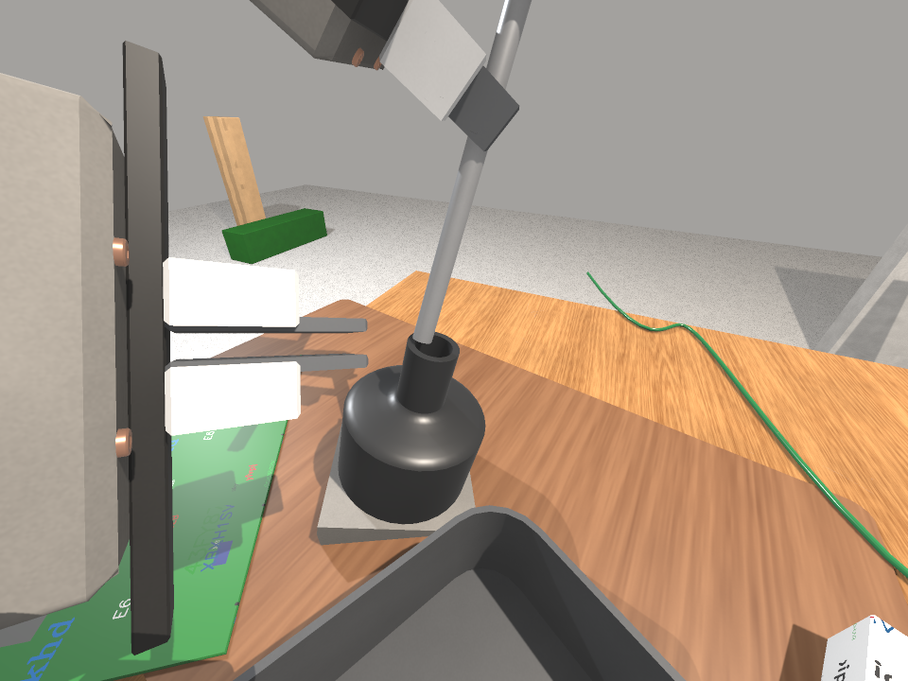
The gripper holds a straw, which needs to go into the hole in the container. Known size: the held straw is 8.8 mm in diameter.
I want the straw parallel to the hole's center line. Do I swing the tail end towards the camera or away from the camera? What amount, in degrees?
14° towards
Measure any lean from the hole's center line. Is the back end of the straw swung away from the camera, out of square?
Yes
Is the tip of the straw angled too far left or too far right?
Too far left
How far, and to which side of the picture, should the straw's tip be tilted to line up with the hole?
2° to the right
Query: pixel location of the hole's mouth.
(433, 345)
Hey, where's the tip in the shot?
(422, 339)
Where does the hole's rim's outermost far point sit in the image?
(435, 335)
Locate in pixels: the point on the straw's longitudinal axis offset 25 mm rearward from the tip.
(437, 286)
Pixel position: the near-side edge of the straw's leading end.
(421, 342)
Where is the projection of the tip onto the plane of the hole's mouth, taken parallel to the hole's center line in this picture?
(421, 342)
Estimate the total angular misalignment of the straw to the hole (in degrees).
14
